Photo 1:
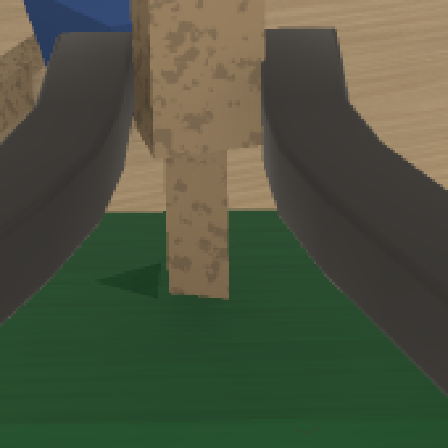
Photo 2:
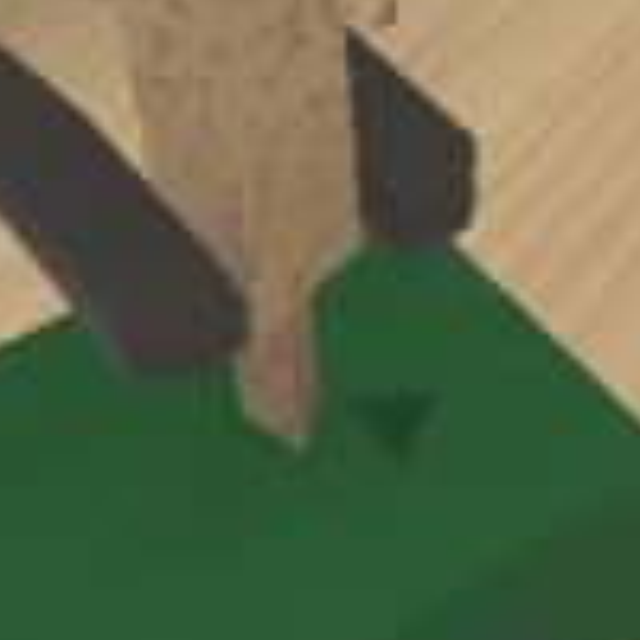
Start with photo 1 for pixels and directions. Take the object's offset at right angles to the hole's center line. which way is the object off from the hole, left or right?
right
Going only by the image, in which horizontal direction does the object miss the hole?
Rightward
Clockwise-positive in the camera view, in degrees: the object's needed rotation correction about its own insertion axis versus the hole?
16°
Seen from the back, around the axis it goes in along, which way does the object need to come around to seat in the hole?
Clockwise
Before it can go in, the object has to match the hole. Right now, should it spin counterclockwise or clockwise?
clockwise
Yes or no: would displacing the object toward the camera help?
No
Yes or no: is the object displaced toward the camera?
Yes
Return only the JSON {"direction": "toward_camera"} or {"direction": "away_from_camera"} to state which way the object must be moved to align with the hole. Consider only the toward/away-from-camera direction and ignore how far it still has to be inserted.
{"direction": "away_from_camera"}
